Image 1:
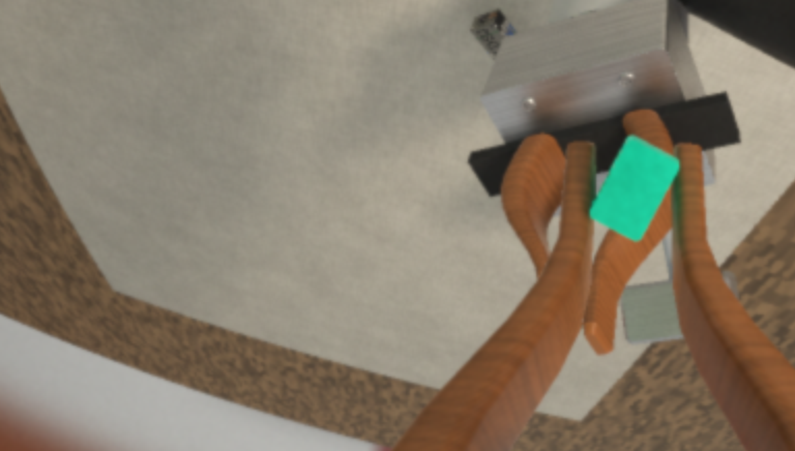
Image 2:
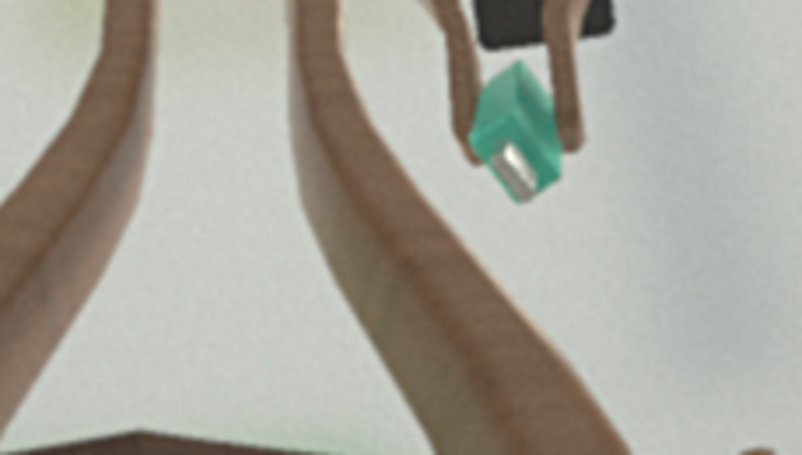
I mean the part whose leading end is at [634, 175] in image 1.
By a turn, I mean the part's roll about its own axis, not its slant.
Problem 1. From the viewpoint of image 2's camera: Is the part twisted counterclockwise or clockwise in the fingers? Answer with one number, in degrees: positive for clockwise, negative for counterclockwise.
-27
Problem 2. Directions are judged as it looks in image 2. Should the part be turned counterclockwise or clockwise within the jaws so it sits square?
clockwise
